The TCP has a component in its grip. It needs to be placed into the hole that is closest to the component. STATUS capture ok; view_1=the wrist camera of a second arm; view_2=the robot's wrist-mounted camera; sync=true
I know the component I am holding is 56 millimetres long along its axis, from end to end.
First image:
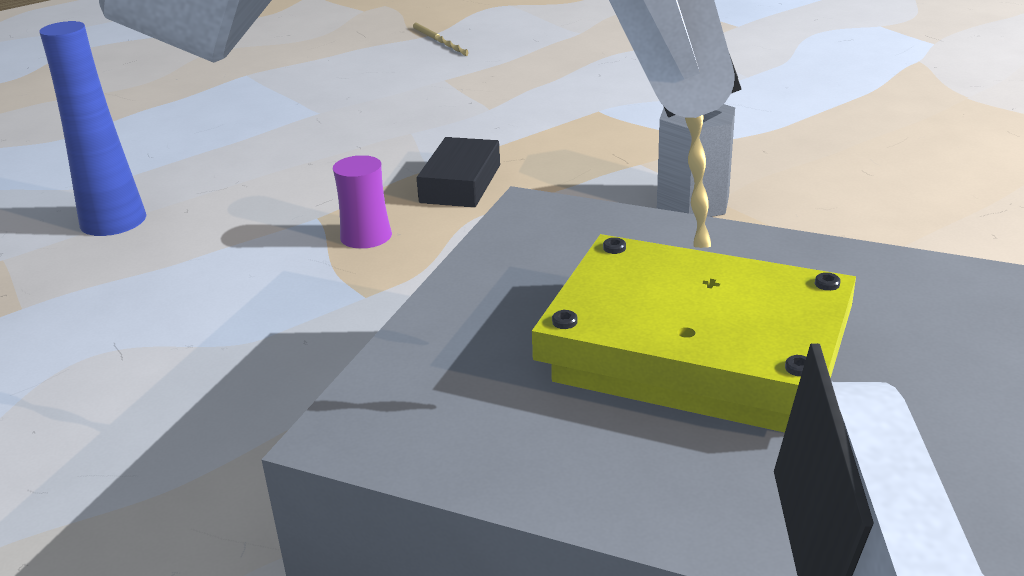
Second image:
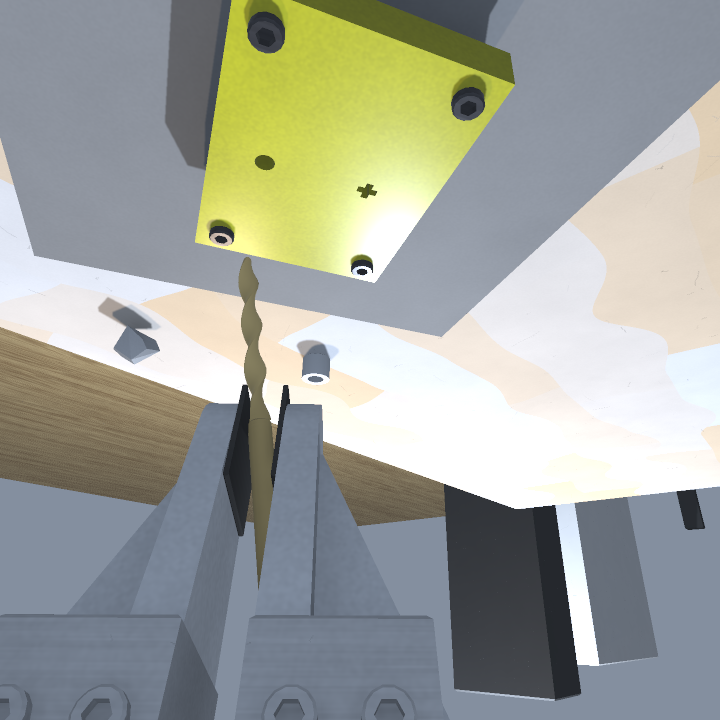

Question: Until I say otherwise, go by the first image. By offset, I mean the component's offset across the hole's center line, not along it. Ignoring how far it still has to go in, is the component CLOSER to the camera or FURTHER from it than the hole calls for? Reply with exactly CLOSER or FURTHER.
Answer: CLOSER
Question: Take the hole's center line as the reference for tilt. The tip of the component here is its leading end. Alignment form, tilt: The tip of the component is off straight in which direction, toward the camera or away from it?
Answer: The tip is off straight by 10° toward the camera.
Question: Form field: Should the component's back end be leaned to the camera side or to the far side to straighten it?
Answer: The back end should be leaned 10° to the camera side.
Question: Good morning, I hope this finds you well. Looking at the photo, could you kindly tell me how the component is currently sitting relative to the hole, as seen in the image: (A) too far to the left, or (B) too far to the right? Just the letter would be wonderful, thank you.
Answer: B
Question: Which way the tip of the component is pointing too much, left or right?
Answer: It points too much to the right.
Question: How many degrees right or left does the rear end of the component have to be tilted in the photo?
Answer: 6° right.
